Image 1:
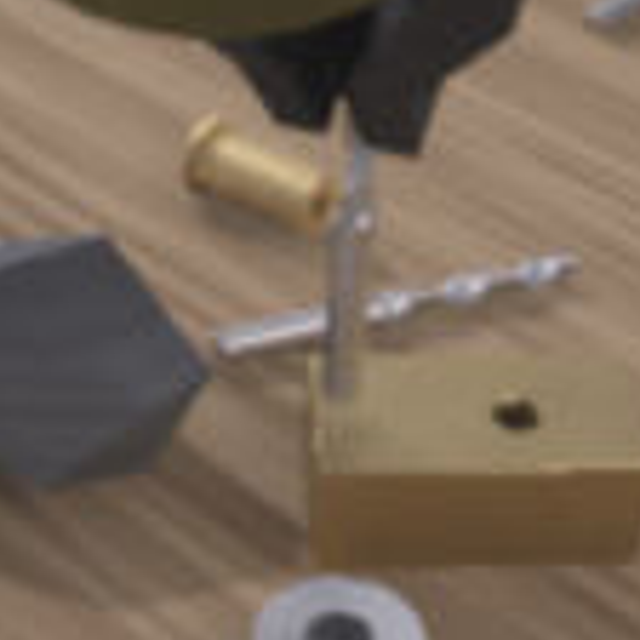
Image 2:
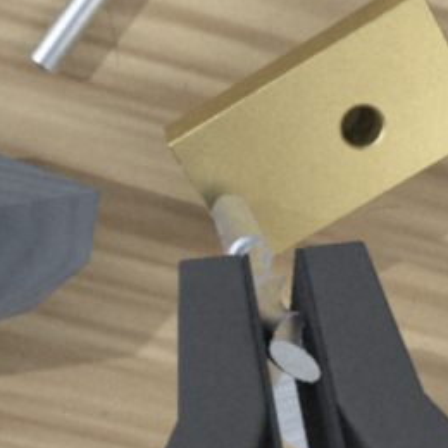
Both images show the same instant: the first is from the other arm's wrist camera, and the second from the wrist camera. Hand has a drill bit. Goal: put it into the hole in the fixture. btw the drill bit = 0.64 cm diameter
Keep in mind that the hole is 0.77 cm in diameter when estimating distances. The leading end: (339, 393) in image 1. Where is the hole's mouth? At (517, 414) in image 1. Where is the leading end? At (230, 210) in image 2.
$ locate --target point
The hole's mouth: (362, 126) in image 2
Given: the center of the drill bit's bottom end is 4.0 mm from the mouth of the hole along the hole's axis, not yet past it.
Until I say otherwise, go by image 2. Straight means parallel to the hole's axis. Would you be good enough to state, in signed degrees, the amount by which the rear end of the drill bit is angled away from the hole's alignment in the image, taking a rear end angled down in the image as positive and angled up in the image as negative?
-2°

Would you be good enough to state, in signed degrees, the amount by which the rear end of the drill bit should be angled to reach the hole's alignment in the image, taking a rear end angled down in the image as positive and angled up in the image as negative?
+2°

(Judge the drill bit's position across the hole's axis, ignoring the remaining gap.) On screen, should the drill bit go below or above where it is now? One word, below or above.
above

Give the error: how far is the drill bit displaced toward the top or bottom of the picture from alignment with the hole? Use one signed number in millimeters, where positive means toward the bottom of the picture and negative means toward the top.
+14.5 mm
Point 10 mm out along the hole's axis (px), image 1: (524, 363)
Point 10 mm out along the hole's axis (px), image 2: (376, 135)
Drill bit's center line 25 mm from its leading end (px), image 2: (244, 244)
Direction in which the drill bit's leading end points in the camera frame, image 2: [-0.03, -0.22, 0.97]
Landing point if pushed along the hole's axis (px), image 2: (227, 205)
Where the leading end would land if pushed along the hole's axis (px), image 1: (338, 413)
